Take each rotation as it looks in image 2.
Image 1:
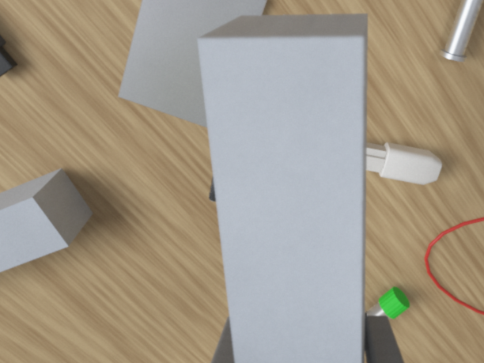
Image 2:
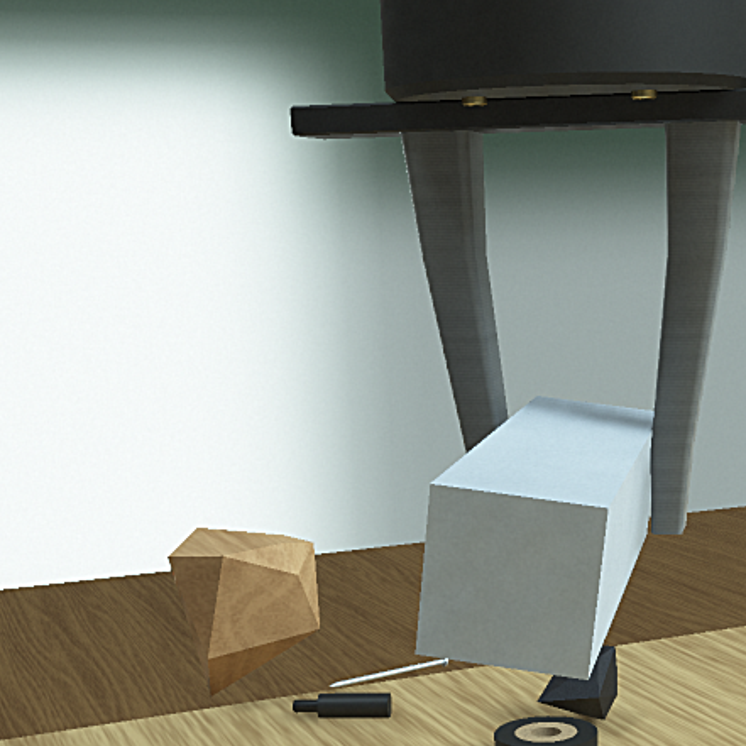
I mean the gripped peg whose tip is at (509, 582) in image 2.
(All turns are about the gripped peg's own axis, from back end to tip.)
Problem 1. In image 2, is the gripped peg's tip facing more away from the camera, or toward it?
toward

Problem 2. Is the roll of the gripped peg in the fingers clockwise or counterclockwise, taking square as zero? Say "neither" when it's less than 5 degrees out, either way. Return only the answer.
clockwise
